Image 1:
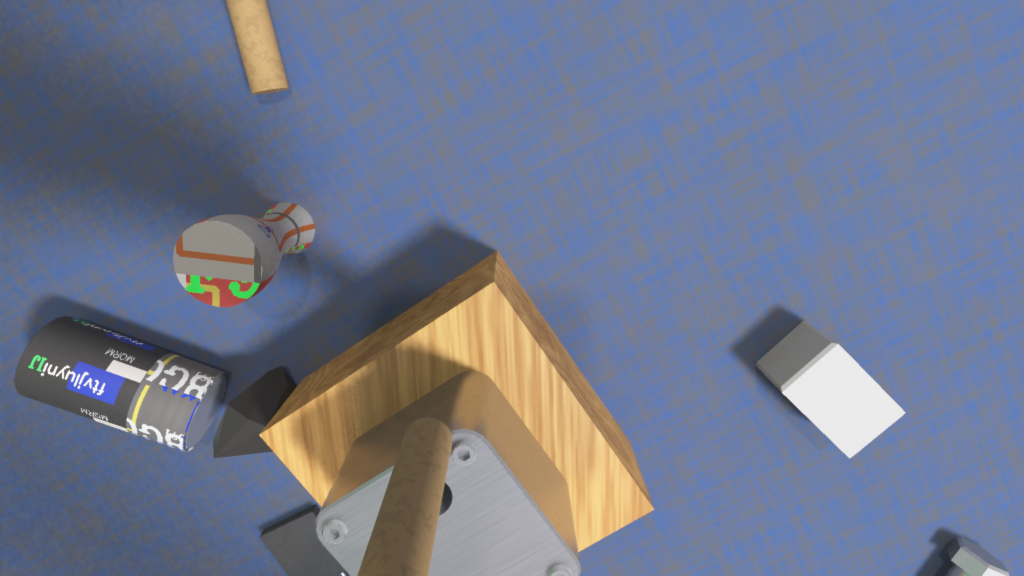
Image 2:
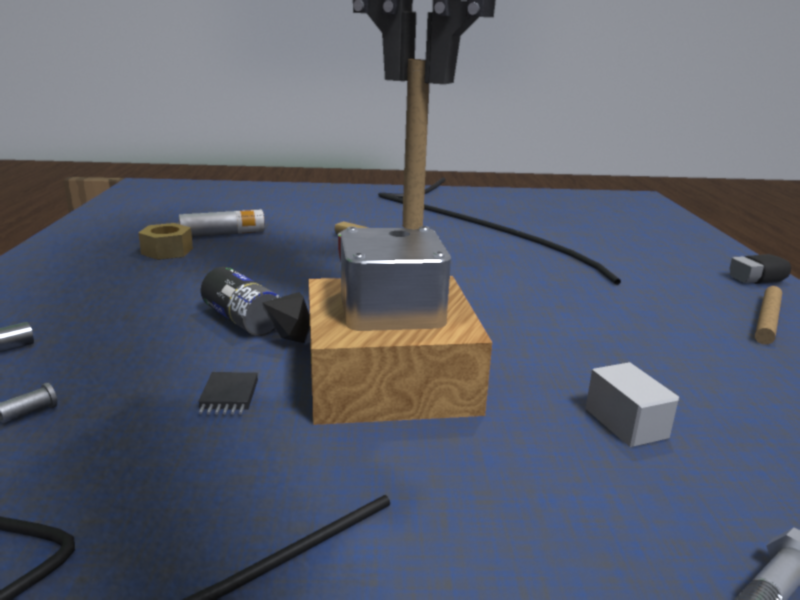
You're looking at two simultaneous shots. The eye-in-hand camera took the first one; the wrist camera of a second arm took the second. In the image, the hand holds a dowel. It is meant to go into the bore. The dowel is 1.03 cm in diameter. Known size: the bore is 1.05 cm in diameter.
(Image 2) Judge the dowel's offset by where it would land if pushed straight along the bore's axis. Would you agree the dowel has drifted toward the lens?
No

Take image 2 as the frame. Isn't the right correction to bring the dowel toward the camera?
Yes

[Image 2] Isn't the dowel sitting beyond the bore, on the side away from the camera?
Yes

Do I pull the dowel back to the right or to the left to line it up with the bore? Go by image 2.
left
